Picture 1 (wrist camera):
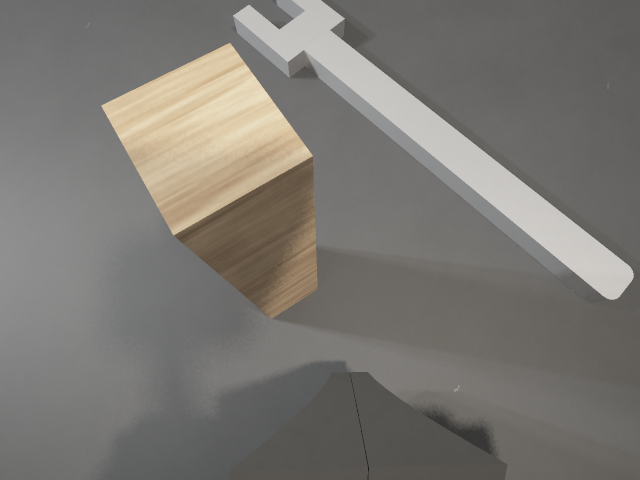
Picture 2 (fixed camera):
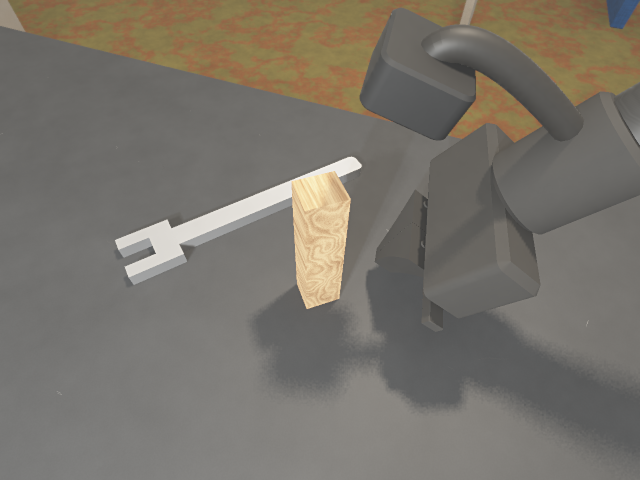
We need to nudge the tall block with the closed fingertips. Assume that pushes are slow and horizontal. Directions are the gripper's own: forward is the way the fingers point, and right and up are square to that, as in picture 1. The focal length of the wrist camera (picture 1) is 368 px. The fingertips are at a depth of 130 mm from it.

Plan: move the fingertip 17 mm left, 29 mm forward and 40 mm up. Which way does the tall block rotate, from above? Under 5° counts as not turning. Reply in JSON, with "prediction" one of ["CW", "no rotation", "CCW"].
{"prediction": "CCW"}
